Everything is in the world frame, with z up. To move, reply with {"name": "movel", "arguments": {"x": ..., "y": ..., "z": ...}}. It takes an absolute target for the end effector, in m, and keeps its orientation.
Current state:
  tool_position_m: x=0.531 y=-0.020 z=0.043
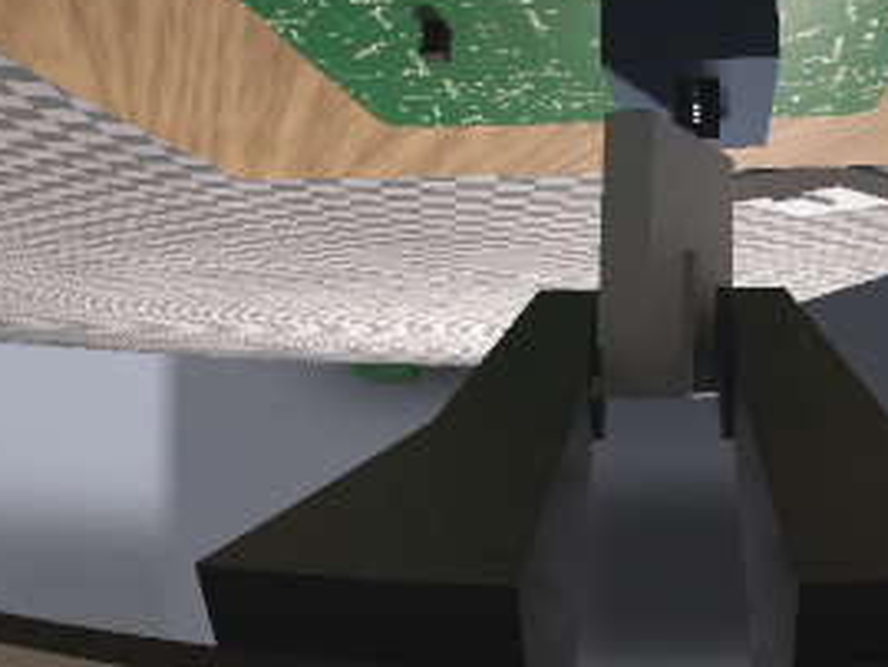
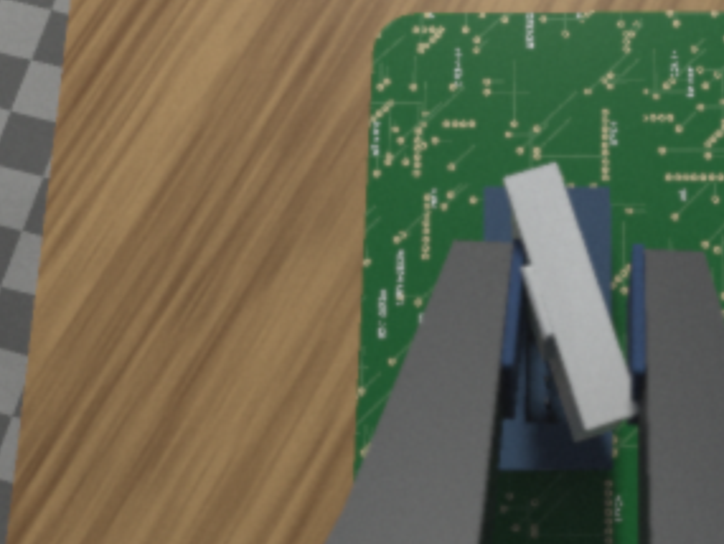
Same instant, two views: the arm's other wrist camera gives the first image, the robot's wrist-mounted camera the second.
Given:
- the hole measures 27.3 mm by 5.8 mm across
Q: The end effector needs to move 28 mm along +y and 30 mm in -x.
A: {"name": "movel", "arguments": {"x": 0.501, "y": 0.008, "z": 0.043}}
